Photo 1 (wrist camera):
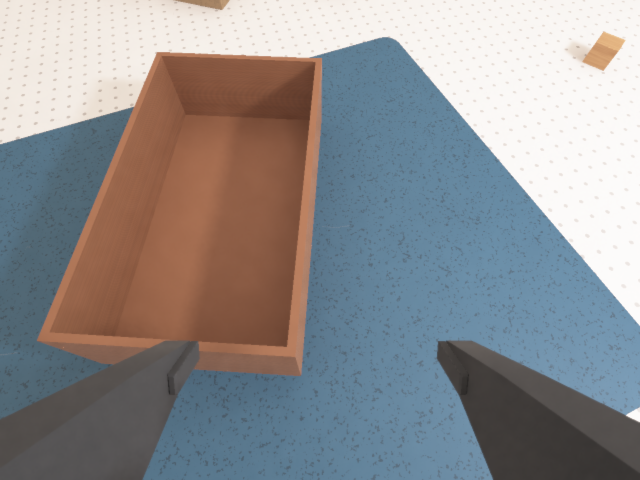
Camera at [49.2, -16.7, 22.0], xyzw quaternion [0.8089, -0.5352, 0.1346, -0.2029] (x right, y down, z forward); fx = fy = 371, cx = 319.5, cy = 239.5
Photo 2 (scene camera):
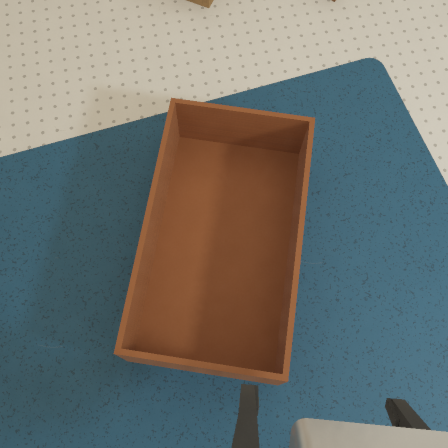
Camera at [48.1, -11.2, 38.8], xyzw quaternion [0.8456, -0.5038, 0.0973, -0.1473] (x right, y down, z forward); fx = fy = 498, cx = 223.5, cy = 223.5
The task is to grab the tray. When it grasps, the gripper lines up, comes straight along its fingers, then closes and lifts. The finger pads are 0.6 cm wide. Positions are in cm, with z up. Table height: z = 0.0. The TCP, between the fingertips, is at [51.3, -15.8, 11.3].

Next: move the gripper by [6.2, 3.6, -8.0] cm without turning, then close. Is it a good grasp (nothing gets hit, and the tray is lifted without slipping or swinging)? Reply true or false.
true

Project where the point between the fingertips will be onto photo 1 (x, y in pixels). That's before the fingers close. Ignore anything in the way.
[303, 251]
